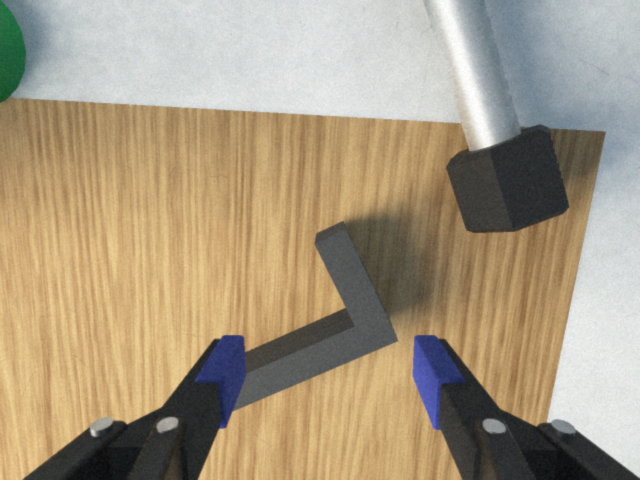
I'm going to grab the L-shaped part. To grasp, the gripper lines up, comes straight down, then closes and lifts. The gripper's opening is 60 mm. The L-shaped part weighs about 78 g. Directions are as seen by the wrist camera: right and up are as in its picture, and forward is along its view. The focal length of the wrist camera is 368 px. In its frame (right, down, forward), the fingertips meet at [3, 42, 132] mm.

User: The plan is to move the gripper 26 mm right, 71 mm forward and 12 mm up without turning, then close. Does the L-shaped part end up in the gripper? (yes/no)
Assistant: yes

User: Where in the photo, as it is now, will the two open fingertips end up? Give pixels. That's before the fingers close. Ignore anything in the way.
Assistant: [318, 294] and [427, 293]

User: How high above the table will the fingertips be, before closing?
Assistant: 19 mm

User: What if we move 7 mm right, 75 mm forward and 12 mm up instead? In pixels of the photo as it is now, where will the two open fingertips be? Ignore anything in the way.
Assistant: [285, 293] and [392, 293]

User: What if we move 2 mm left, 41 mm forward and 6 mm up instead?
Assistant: [259, 316] and [386, 315]

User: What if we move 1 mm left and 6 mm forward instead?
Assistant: [246, 351] and [406, 351]

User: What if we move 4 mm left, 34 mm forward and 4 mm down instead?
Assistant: [253, 342] and [385, 342]
